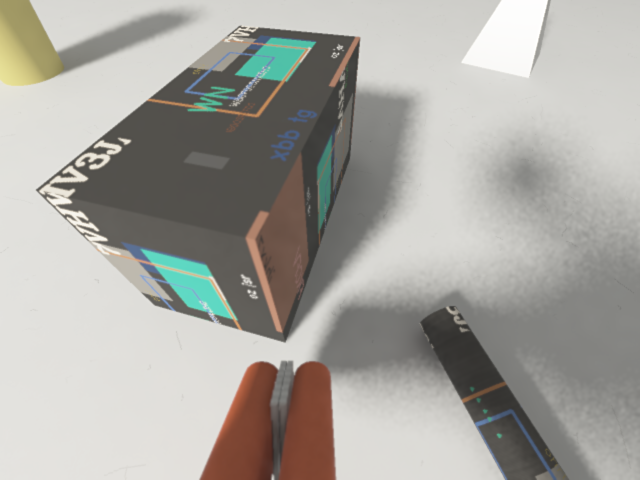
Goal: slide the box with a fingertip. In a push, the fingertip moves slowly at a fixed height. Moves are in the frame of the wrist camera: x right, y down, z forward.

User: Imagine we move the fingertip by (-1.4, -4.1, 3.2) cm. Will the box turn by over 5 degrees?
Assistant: No
